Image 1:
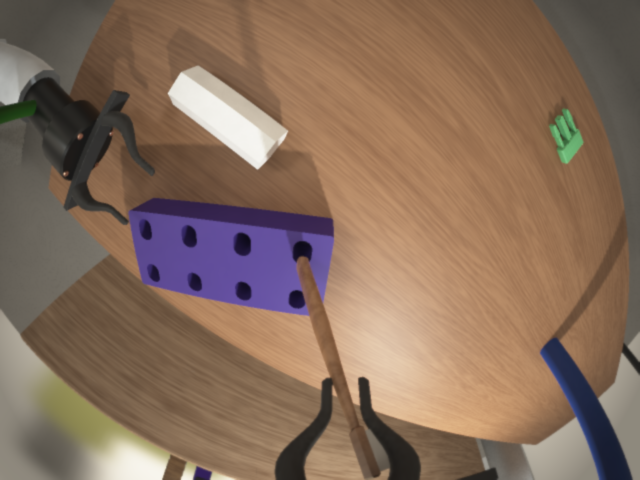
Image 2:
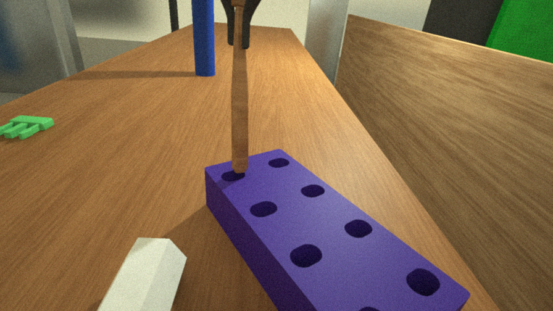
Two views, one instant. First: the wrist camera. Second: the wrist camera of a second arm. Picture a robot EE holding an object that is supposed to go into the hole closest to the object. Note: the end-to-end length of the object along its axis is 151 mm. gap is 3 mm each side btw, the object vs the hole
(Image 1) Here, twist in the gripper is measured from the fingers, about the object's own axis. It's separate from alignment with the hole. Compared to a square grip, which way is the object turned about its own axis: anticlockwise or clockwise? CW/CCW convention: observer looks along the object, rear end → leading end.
Clockwise
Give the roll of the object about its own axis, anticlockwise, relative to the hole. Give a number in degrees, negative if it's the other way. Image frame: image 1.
-1
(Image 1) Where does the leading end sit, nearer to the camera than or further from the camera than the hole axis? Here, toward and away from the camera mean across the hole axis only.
Further
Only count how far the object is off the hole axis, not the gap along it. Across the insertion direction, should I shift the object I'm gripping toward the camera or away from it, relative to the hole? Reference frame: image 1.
I should shift it toward the camera.
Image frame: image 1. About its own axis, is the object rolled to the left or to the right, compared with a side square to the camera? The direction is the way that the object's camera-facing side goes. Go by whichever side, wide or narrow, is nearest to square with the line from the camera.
Right
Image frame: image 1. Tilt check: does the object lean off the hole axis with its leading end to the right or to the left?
Left
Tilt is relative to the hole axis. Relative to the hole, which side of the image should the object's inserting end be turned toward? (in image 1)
Right
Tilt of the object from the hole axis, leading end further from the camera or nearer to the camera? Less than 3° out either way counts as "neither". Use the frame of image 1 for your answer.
Nearer
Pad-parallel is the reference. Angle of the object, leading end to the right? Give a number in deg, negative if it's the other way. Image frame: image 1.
-16
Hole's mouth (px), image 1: (302, 252)
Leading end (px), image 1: (301, 261)
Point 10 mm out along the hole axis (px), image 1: (300, 259)
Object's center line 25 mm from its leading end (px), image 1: (308, 283)
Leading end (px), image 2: (240, 172)
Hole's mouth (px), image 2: (233, 175)
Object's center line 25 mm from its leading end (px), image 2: (240, 141)
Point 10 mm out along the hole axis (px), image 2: (233, 165)
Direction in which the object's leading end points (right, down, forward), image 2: [-0.02, 0.98, 0.19]
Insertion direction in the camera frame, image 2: [-0.08, 0.87, 0.49]
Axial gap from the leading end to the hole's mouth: 1.5 mm
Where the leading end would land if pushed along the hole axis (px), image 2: (240, 173)
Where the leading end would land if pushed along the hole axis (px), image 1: (301, 260)
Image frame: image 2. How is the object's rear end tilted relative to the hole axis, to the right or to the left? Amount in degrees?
1° left
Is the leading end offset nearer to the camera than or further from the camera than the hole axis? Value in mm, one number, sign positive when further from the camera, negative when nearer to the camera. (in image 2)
2.9
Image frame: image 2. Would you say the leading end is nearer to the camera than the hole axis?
No
